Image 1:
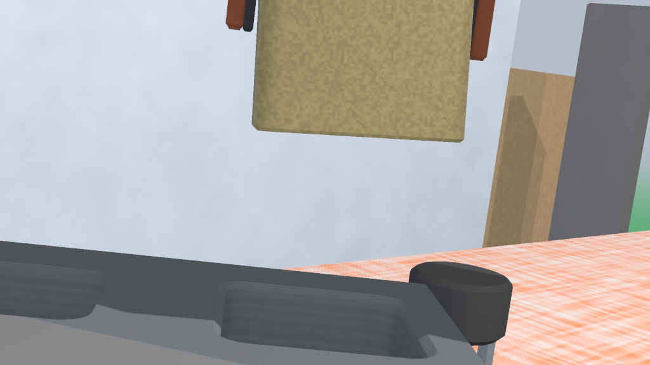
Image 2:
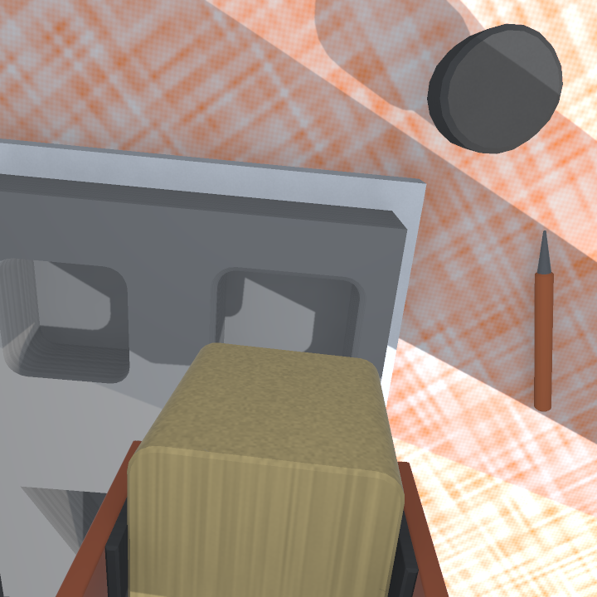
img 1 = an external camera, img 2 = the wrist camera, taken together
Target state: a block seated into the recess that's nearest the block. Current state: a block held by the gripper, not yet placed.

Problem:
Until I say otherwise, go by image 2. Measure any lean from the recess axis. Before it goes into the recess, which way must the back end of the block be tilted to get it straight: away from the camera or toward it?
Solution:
The back end must be tilted 4° away from the camera.
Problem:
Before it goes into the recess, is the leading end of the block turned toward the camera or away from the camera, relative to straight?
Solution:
away
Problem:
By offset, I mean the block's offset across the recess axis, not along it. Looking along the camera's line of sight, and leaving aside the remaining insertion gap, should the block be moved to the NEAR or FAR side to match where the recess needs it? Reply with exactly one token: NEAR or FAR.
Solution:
NEAR
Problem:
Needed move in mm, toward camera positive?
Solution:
3.1 mm
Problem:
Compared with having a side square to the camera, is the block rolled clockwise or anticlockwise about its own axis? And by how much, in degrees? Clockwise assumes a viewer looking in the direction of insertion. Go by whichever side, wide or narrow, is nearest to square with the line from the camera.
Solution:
Anticlockwise, 4°
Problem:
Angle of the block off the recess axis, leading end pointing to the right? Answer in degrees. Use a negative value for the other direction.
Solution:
+3
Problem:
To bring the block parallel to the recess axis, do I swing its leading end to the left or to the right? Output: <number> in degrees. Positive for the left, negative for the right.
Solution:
+3
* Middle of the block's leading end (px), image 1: [349, 134]
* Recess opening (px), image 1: [320, 315]
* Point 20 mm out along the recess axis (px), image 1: [329, 243]
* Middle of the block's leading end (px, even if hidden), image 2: [281, 430]
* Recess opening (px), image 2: [284, 343]
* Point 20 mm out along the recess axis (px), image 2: [282, 369]
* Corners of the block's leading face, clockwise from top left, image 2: [200, 342], [378, 361], [355, 511], [194, 492]
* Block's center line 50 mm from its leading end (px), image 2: [257, 569]
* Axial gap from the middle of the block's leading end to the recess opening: 49.9 mm
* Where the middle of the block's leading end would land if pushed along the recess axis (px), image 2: [286, 350]
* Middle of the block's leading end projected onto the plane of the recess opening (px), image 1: [325, 319]
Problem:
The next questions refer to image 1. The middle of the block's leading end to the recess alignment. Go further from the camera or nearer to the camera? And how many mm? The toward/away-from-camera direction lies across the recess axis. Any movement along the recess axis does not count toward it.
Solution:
Further, 2.9 mm
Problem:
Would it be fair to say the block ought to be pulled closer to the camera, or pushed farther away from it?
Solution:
pushed
